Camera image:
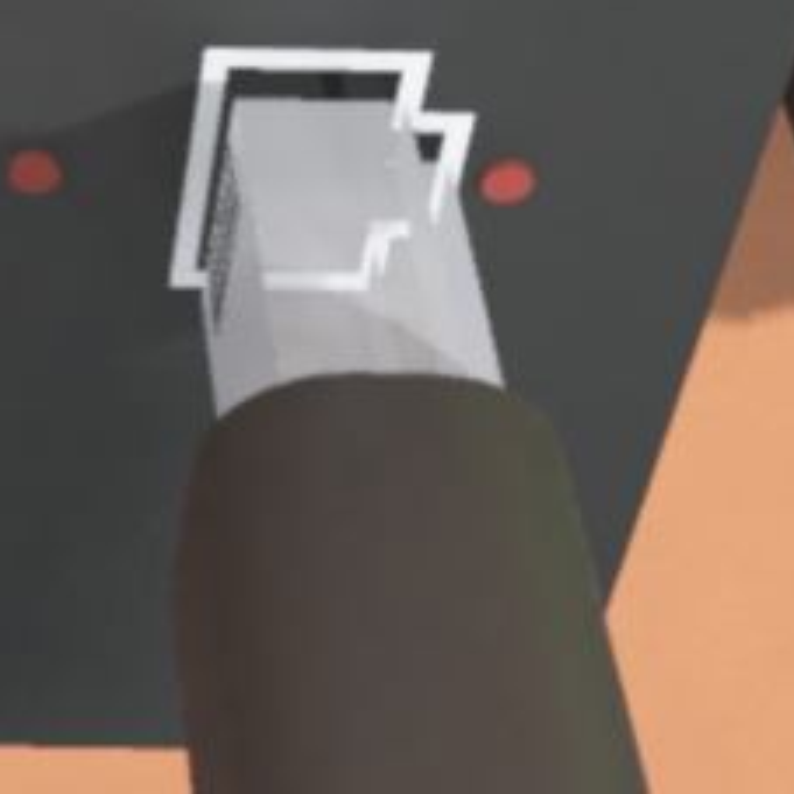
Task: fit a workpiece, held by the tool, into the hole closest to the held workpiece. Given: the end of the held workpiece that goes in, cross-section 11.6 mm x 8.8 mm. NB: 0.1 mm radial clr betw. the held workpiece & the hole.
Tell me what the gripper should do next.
It's lined up and straight, so slide it straight in.
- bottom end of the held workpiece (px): [300, 199]
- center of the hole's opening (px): [295, 173]
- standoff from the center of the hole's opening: 1.4 mm
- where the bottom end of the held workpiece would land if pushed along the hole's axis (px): [295, 173]
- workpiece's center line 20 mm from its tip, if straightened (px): [379, 641]
